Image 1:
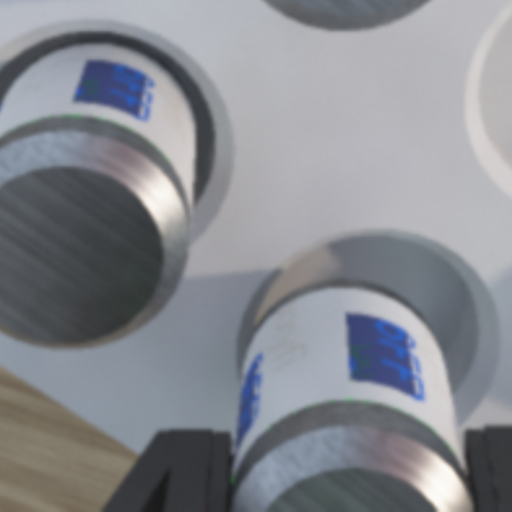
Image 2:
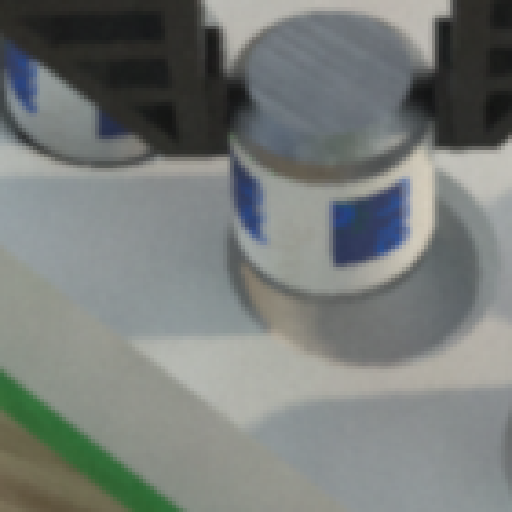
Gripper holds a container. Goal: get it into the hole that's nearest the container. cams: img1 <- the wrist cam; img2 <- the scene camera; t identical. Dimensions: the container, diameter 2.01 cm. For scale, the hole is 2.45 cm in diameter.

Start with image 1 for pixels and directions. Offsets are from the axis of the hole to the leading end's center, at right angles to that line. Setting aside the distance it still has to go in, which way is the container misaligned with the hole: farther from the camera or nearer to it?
Nearer

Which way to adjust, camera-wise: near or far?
Far.

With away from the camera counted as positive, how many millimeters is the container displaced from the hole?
-1.1 mm

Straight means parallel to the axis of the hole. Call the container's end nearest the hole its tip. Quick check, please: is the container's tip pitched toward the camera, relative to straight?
No

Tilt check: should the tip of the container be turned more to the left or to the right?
left

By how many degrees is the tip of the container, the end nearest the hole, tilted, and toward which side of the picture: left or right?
4.5° to the right

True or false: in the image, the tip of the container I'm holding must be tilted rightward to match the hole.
False

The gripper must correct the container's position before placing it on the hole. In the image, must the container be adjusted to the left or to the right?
To the right

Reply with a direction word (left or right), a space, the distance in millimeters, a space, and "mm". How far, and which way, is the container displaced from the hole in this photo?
left 2.9 mm
